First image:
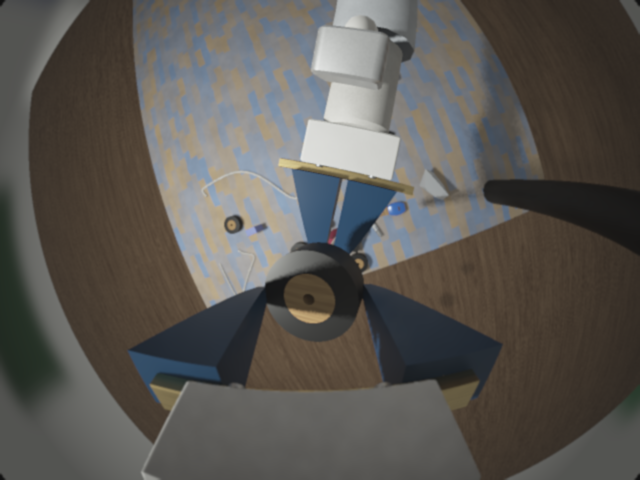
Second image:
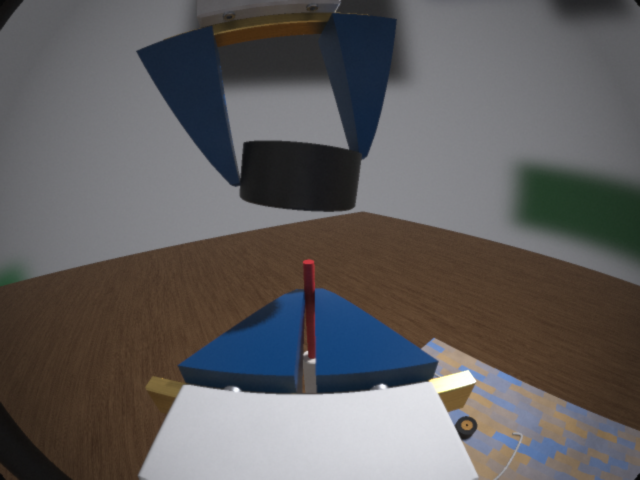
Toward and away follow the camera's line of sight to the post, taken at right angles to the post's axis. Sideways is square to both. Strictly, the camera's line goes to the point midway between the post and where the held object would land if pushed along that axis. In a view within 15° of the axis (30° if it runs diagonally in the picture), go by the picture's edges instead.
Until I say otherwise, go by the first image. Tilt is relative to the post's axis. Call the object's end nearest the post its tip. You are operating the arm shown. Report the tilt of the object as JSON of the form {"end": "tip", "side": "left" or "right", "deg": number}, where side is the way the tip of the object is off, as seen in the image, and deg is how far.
{"end": "tip", "side": "right", "deg": 7}
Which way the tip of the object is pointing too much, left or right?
It points too much to the right.
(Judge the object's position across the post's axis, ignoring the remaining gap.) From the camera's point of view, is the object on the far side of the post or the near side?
The near side
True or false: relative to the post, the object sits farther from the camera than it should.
False
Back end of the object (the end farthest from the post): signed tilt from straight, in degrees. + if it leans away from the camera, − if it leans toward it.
3°
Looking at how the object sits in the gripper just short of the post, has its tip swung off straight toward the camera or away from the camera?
Its tip has swung 3° toward the camera.
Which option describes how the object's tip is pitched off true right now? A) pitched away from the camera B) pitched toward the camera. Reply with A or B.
B
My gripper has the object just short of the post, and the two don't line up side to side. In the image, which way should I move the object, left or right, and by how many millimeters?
Left, 2 mm
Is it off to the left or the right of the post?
right
